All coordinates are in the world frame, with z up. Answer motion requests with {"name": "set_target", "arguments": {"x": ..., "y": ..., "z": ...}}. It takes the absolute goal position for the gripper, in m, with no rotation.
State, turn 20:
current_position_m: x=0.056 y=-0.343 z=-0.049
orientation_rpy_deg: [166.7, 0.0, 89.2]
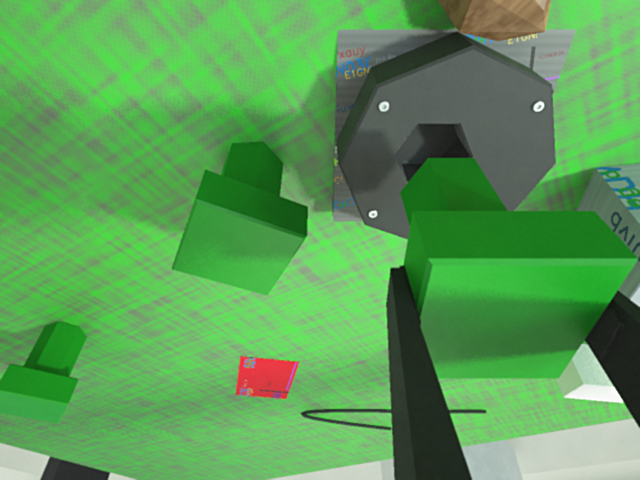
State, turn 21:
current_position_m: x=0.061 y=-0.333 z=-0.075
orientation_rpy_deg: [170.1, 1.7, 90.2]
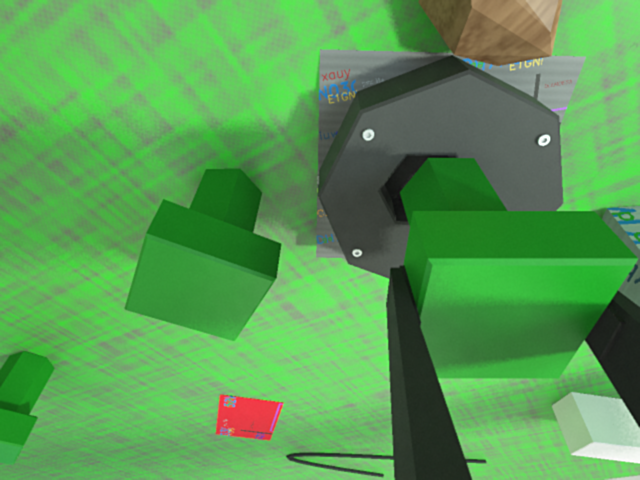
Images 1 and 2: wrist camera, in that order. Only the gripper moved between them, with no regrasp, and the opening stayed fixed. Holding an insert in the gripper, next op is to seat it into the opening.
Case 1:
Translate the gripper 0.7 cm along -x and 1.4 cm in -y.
{"name": "set_target", "arguments": {"x": 0.054, "y": -0.347, "z": -0.075}}
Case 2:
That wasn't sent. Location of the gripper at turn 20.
x=0.056 y=-0.343 z=-0.049
